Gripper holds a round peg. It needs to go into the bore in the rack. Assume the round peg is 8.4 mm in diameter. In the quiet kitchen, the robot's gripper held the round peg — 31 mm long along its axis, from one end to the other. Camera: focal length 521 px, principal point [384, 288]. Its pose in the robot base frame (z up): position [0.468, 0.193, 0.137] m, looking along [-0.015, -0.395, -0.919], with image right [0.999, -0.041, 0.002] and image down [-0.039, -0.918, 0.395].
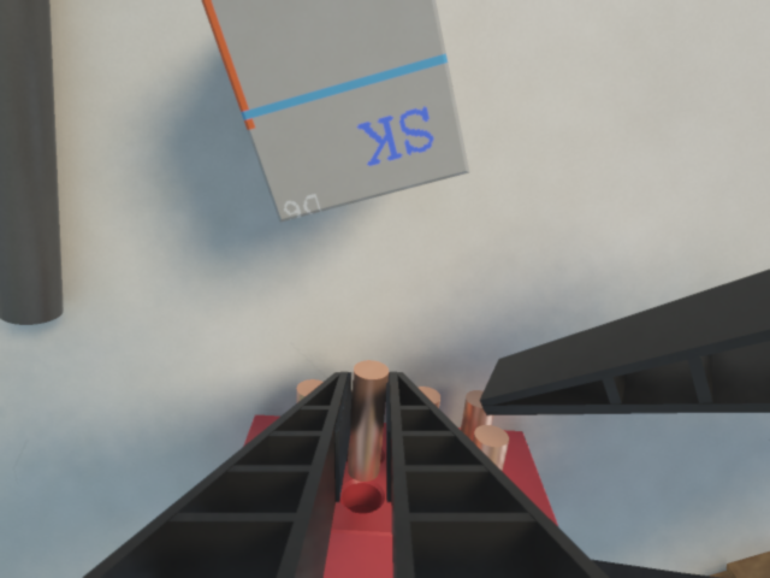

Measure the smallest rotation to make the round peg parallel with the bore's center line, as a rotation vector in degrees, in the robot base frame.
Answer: [0, 0, 0]
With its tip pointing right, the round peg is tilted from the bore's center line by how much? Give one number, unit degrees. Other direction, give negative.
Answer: 0
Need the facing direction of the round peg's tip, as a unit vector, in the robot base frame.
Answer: [-0.12, -0.99, 0.00]
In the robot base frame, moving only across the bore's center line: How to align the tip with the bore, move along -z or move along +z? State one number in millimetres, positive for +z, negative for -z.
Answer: 2.0
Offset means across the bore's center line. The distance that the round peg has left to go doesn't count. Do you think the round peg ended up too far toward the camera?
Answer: No
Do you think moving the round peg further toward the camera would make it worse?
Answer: No
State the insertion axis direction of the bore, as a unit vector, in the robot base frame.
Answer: [-0.12, -0.99, 0.00]
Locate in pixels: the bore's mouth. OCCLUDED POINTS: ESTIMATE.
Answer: [362, 495]
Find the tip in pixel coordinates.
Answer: [363, 469]
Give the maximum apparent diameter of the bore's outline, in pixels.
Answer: 40 px
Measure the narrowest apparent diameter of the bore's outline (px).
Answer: 30 px
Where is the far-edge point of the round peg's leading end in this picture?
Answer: [364, 458]
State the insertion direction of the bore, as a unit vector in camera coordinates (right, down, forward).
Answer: [-0.08, 0.92, 0.39]
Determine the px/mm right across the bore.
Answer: 3.8
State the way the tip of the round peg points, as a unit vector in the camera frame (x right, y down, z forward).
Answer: [-0.08, 0.92, 0.39]
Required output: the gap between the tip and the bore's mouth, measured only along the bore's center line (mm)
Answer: 6.7 mm
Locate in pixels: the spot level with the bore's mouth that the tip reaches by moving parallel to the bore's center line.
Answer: [361, 489]
